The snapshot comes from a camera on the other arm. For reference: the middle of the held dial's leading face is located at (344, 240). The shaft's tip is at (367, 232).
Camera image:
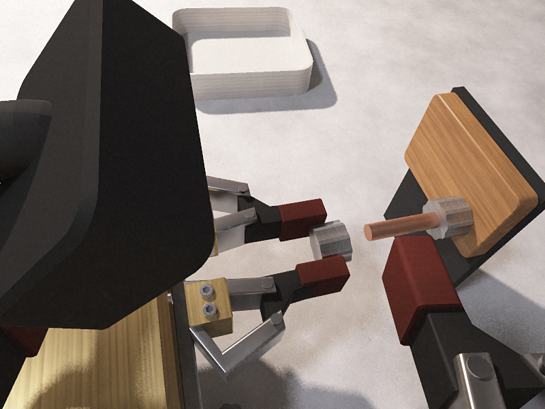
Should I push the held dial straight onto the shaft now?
No. Tilt the held dial's tail end 2° up in the image and 5° toward the camera, pivoting on its leading end. Move the held dial 1.6 mm up in the image. Then push it straight on.

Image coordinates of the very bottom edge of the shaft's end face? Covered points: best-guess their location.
(369, 241)

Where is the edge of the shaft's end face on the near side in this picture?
(371, 231)

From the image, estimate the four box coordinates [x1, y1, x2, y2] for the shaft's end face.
[363, 224, 371, 241]

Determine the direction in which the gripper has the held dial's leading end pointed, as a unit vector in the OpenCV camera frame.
[0.97, -0.22, 0.12]

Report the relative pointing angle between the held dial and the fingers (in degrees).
5°

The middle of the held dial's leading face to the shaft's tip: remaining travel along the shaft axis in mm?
13.0 mm

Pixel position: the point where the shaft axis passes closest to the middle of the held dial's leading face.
(343, 237)

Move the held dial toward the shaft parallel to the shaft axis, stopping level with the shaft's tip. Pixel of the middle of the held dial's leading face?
(368, 235)

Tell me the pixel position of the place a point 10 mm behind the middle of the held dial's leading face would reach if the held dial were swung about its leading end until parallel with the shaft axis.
(325, 244)
